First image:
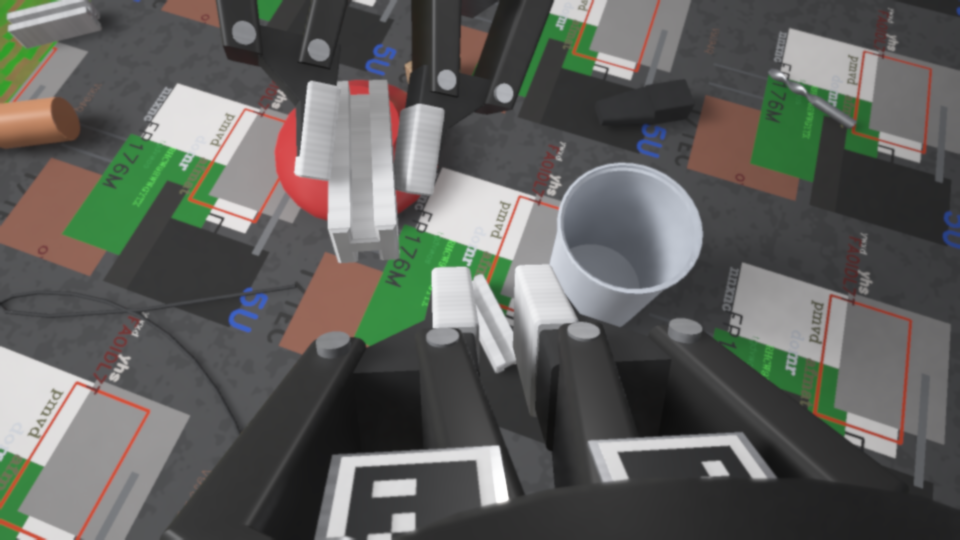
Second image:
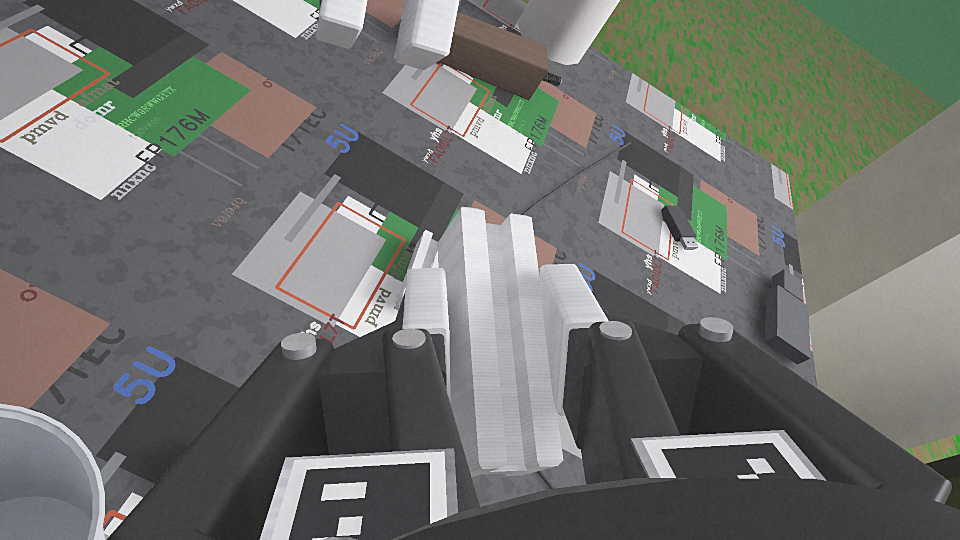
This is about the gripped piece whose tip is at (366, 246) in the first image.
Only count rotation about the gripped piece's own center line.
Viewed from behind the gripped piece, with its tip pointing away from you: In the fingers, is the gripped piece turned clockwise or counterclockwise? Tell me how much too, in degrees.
18° clockwise
